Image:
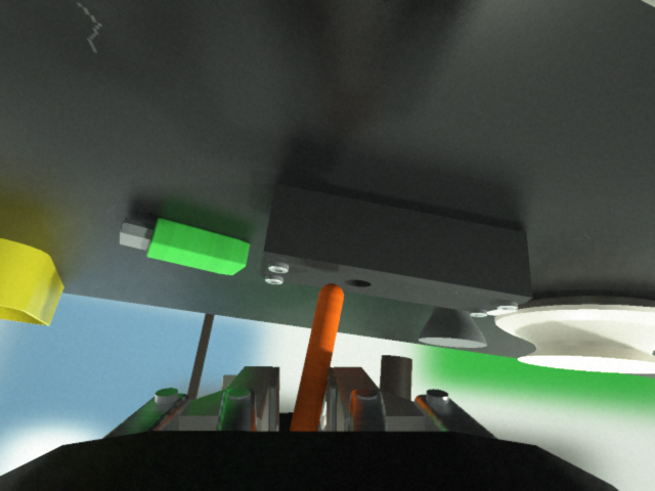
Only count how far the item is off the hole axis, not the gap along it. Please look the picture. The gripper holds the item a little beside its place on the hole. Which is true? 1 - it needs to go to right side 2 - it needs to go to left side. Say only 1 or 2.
1
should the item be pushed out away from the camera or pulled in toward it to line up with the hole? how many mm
pushed out away from the camera, 11.2 mm
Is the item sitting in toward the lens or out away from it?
in
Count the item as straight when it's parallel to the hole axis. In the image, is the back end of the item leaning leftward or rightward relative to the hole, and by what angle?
Leftward, 6°
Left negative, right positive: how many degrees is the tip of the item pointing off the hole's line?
6°
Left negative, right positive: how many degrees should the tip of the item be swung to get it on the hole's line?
-6°
